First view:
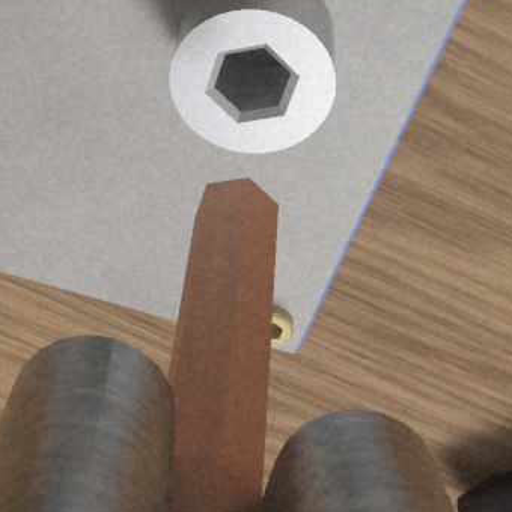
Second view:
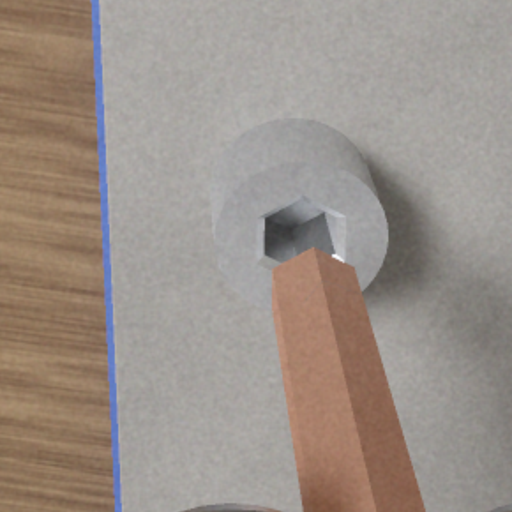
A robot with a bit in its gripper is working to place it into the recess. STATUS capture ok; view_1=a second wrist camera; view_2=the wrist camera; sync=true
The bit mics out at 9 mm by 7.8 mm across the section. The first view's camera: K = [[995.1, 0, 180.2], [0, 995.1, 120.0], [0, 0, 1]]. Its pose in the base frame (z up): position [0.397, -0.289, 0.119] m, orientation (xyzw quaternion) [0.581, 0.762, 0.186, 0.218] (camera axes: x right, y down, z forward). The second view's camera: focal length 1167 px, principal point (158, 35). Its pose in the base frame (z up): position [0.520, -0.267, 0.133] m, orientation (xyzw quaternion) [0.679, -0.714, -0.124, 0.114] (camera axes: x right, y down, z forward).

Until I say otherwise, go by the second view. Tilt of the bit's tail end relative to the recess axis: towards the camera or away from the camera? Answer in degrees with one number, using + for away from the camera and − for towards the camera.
0

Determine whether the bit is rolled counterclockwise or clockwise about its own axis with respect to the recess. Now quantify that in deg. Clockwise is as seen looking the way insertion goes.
0 deg

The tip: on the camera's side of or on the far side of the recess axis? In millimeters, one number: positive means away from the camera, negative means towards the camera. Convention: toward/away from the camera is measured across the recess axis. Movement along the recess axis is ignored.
-5

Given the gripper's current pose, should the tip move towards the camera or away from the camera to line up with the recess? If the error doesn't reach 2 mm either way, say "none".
away

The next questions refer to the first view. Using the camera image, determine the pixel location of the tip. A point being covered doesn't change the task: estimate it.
(236, 207)

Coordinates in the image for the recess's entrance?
(251, 84)

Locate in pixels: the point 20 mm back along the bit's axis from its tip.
(221, 345)

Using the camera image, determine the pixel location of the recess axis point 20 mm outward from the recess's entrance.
(240, 185)

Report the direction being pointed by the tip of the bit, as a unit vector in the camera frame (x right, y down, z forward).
[0.12, -0.54, 0.84]

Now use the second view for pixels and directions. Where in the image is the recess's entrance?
(301, 240)

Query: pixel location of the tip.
(312, 285)

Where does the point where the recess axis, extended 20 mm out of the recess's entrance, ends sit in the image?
(324, 345)

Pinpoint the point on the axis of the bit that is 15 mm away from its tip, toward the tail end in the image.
(333, 380)

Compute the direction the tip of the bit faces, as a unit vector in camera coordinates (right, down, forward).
[0.01, -0.33, 0.94]

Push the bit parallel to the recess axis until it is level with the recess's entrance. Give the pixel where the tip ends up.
(293, 201)

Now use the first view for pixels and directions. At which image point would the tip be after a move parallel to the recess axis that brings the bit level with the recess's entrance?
(246, 119)

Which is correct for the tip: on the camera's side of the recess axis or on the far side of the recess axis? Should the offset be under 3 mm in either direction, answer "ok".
far side

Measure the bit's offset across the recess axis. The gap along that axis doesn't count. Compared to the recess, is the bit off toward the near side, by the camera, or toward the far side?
Toward the far side, 5 mm.
